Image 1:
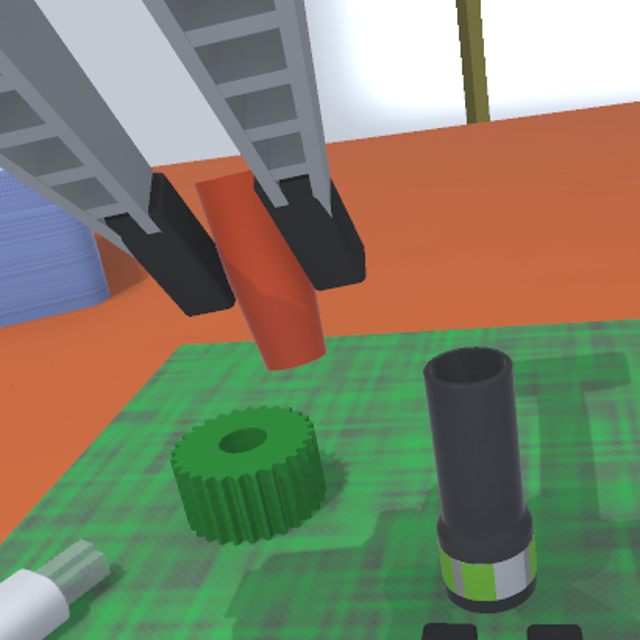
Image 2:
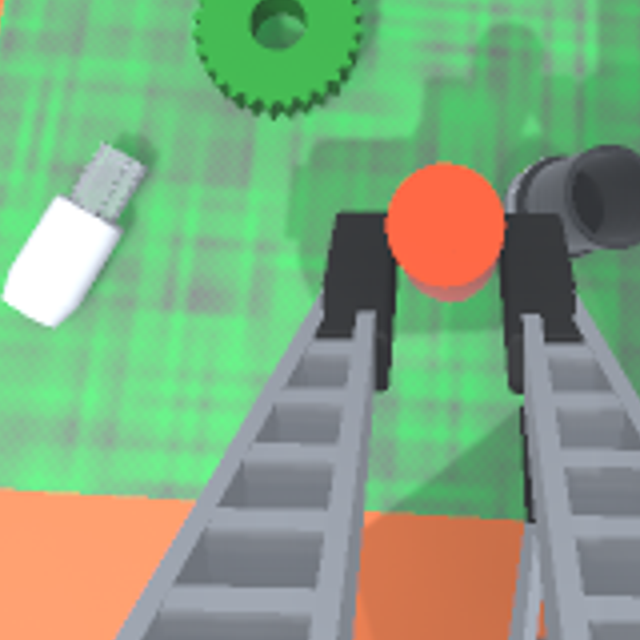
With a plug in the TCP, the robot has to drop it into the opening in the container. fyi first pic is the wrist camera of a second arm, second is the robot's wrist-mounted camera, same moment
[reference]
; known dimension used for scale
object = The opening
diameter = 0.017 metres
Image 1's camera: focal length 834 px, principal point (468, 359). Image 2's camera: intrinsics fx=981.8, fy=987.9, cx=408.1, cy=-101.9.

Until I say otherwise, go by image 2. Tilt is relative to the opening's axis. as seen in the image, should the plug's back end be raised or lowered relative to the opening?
it should be lowered.
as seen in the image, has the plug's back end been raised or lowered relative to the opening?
it's been raised.
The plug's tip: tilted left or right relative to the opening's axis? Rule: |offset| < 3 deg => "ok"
right
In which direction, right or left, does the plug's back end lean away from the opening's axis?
left
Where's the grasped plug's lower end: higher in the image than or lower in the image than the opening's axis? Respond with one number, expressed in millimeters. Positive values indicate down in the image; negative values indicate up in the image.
13
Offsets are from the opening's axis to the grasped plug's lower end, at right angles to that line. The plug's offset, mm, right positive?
-34 mm
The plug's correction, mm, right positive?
34 mm
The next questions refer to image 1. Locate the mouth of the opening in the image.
(467, 365)
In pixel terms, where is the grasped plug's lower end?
(296, 359)
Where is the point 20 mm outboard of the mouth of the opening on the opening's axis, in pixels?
(458, 281)
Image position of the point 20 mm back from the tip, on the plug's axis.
(267, 265)
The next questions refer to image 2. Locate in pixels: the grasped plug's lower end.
(451, 265)
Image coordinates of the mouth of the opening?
(614, 195)
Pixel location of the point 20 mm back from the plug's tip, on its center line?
(448, 245)
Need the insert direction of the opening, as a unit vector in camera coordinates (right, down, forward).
[-0.08, 0.34, 0.94]
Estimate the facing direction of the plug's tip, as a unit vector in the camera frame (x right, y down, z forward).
[0.06, 0.48, 0.87]
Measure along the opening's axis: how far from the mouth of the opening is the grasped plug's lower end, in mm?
11 mm
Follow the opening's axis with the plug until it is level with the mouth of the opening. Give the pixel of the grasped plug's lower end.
(444, 264)
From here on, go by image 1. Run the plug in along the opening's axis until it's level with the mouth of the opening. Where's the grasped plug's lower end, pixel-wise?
(306, 405)
